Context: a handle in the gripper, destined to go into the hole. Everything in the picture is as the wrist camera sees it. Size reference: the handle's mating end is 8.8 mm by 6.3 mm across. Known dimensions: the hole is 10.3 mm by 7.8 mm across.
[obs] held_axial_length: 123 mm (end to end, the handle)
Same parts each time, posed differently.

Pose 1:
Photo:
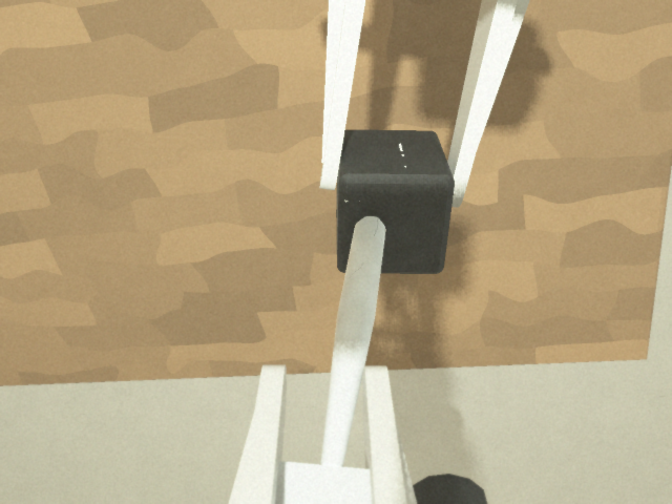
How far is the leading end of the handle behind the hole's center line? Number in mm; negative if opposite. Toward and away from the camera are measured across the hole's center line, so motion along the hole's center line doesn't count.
-4.3
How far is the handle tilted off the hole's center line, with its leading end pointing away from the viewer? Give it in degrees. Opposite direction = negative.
-1.2
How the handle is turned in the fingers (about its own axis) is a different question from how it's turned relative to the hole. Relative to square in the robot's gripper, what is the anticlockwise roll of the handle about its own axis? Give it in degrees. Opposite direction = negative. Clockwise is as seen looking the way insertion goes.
2.6
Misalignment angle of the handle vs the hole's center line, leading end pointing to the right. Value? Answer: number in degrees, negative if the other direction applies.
8.0
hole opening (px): (369, 231)
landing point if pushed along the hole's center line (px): (370, 218)

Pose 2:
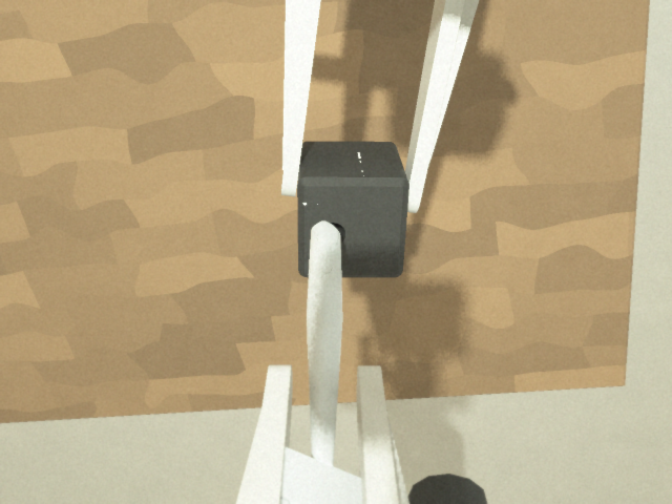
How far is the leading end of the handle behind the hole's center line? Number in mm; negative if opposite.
-5.0
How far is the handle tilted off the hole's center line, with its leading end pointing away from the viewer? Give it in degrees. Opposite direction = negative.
-4.2
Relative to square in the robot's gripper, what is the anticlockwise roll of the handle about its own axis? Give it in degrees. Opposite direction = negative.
-30.6
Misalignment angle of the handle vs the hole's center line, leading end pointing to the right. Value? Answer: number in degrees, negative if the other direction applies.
1.2
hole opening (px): (328, 234)
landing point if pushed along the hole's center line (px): (325, 219)

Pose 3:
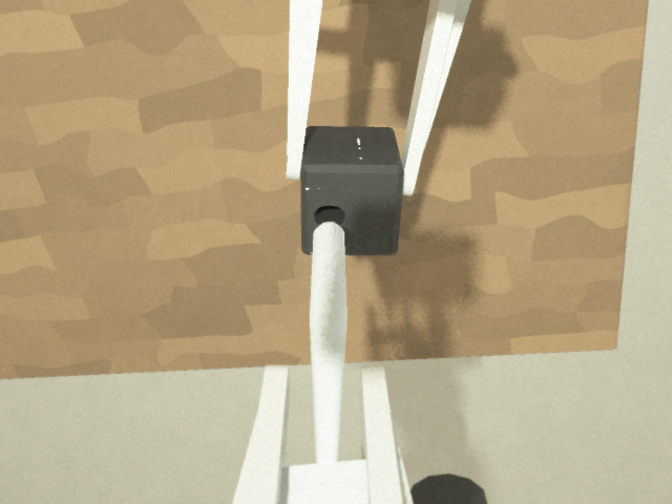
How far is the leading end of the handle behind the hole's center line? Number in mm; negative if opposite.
-8.6
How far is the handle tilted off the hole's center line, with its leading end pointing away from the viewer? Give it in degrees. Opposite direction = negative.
-0.4
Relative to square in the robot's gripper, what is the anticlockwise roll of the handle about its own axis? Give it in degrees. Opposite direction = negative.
8.2
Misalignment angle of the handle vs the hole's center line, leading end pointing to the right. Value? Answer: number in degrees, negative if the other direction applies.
0.3
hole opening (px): (329, 216)
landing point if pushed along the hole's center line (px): (328, 192)

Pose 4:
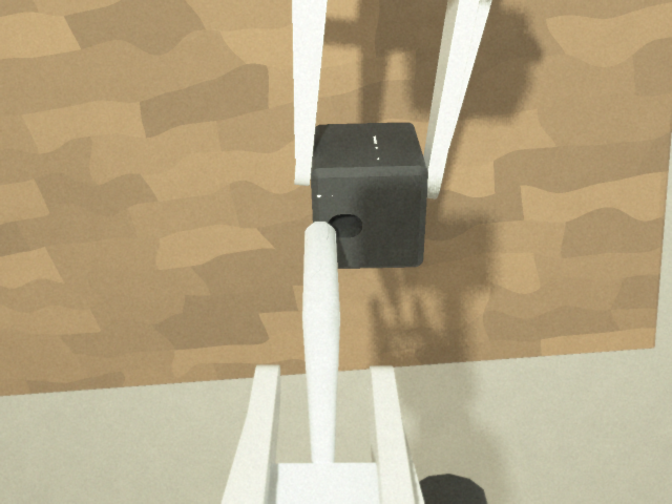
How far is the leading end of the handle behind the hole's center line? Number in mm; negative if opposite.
0.1
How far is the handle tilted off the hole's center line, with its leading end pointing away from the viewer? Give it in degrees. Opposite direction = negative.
-0.2
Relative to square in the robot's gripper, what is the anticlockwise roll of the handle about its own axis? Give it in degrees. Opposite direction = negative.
0.0
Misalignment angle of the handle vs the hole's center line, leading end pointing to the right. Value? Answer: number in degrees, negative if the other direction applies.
-1.2
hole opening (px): (345, 226)
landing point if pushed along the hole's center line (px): (320, 226)

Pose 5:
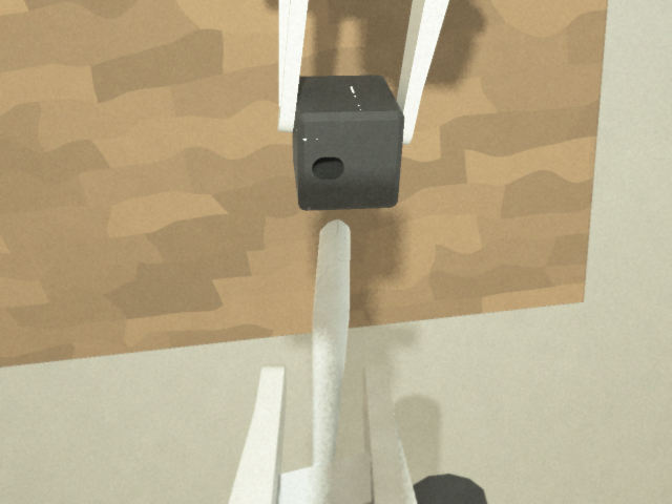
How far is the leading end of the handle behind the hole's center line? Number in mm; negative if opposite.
7.0
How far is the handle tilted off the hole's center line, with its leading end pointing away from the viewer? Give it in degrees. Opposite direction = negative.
2.5
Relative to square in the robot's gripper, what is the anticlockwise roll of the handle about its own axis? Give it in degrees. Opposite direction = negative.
23.5
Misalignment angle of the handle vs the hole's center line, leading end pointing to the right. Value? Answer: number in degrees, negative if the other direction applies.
7.2
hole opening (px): (328, 168)
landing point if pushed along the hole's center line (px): (327, 188)

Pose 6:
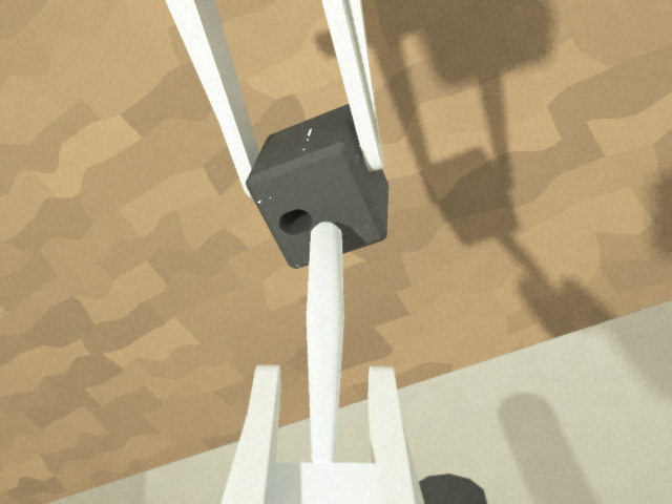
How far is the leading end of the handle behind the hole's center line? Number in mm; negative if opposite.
-2.9
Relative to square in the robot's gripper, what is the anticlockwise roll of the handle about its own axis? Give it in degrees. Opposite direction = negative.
0.0
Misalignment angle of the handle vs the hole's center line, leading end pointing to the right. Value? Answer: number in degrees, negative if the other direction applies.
-5.4
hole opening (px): (295, 222)
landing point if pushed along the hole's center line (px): (327, 221)

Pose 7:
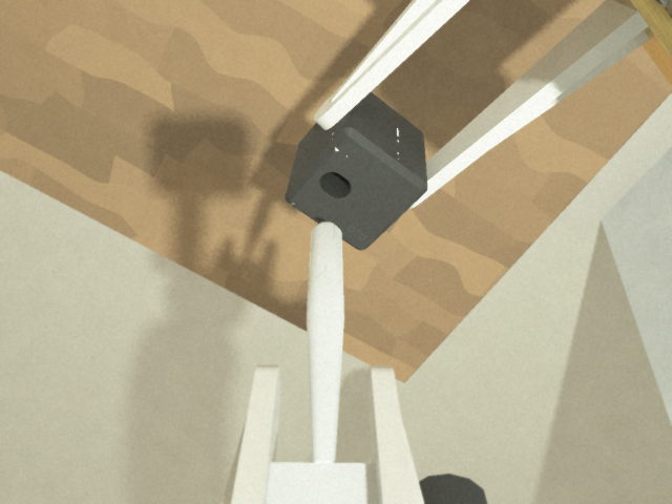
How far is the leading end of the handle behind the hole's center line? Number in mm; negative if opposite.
4.3
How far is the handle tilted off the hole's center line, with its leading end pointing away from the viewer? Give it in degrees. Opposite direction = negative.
6.0
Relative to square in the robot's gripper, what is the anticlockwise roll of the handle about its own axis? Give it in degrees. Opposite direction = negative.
0.0
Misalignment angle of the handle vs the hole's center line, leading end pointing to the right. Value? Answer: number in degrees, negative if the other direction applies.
-3.9
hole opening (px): (335, 185)
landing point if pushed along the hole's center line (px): (331, 196)

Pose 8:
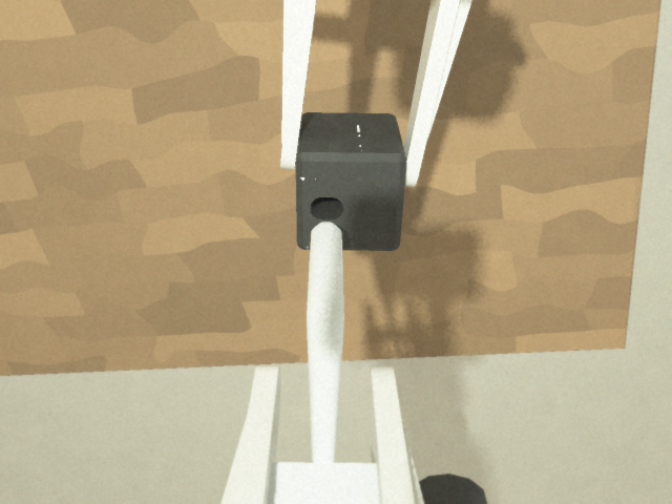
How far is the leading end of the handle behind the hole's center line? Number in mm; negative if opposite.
0.0
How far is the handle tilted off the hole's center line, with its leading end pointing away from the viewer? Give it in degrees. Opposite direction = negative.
0.0
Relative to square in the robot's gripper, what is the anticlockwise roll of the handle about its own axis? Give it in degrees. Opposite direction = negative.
0.0
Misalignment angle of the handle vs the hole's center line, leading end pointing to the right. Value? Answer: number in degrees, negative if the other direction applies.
0.0
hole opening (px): (326, 208)
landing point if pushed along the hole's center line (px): (326, 208)
